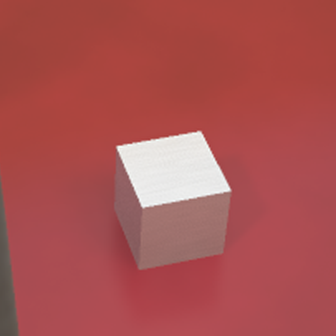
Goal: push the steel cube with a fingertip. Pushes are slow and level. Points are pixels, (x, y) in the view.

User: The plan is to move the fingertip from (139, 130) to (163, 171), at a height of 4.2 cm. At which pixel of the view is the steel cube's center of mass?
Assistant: (170, 200)

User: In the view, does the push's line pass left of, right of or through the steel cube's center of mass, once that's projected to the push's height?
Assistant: Through it

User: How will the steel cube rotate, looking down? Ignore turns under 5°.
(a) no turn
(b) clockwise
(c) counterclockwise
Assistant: a
